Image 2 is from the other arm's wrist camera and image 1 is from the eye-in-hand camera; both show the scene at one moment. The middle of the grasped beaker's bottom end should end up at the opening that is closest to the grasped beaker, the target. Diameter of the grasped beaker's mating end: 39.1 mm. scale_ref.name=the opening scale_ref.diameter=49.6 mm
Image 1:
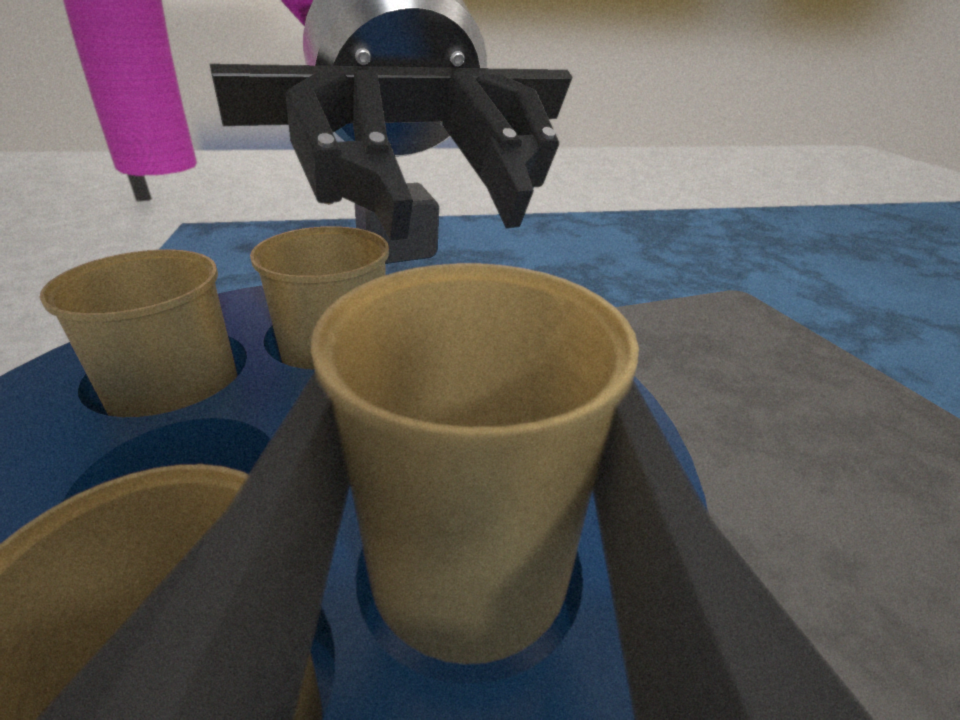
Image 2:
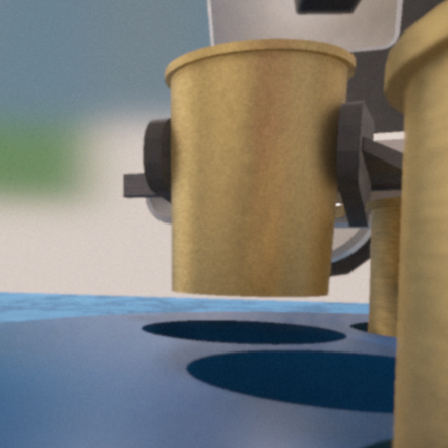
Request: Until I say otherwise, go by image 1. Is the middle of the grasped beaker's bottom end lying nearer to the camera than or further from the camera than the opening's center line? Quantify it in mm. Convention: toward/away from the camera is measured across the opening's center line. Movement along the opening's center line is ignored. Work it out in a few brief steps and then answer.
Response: Image 1: lower end at (469, 562), opening at (470, 563)
Image 2: lower end at (247, 291), opening at (240, 330)
Let g be the gap along the axis, d the offset away from image 1's camera, and s the offset to the right in image 1
s ≈ -0.1 mm
In image 1 it looks 0.2 mm out along the axis: 0.57 g + 0.82 d = 0.2
In image 2 it looks 10.0 mm out along the axis: 0.99 g - 0.12 d + 0.02 s = 10.0
Solving: g = 9.3 mm, d = -6.3 mm
Final answer: nearer, 6.3 mm
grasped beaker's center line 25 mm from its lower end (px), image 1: (471, 474)
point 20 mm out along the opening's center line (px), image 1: (471, 502)
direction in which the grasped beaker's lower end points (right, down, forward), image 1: [-0.03, 0.83, 0.56]
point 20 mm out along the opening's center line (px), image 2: (243, 249)
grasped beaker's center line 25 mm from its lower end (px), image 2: (251, 193)
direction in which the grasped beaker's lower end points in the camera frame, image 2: [-0.01, 0.99, 0.11]
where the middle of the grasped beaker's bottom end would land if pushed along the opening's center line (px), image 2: (246, 327)
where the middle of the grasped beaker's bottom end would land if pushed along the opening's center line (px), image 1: (468, 590)
